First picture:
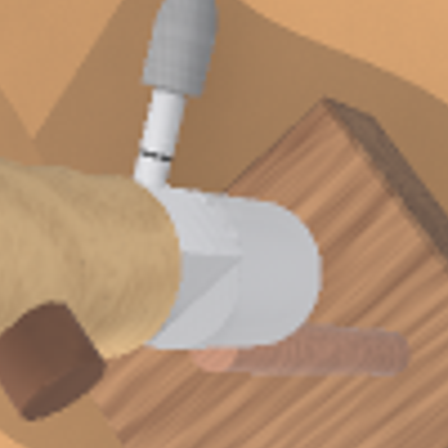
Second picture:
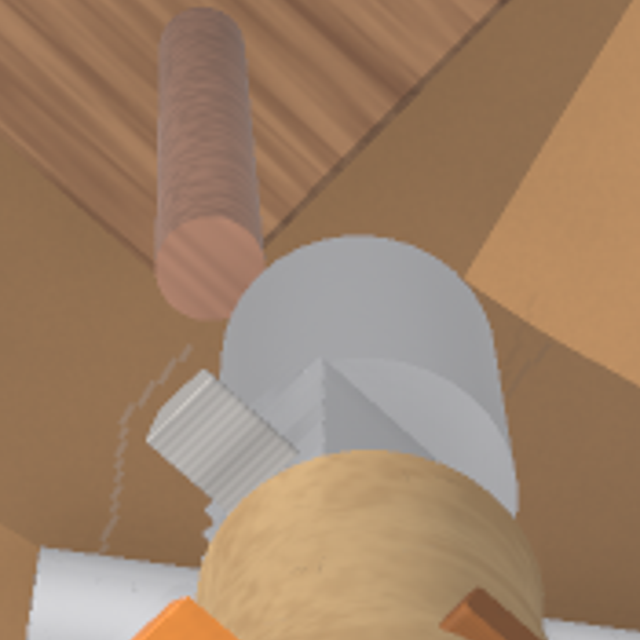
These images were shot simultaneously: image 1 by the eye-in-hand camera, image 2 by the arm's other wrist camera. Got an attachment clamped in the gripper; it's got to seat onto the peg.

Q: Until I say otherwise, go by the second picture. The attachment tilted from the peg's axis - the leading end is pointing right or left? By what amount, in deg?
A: Right, 3°

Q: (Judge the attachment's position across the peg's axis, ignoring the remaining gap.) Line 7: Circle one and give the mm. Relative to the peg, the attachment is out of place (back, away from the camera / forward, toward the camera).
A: Back, away from the camera, 6.8 mm

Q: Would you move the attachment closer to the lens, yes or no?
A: Yes

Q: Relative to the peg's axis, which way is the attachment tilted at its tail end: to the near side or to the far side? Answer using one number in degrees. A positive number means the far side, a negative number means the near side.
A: 1

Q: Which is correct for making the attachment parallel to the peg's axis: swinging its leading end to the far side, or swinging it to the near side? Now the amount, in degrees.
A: Far side, 1°

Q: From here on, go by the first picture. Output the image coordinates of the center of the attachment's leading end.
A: (256, 273)

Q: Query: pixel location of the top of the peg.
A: (213, 343)

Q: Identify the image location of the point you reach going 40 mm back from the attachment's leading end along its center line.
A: (73, 264)

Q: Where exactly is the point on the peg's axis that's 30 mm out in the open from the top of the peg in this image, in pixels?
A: (75, 336)

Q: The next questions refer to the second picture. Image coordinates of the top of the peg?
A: (210, 269)

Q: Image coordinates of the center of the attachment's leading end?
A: (358, 362)

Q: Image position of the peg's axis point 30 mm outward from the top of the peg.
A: (216, 444)

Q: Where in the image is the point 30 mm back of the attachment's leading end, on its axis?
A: (367, 568)

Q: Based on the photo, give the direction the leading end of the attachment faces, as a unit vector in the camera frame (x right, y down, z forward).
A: [0.03, -0.32, 0.95]

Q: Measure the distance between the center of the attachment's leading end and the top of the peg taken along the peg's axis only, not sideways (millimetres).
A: 2.1 mm

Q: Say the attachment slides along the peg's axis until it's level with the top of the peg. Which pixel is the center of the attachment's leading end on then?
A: (356, 351)

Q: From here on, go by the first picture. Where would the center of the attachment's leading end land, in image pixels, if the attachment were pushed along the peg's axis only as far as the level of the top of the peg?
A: (264, 274)

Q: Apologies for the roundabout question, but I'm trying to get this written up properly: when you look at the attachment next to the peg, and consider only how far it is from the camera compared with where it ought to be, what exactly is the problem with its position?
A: It's too close to the camera
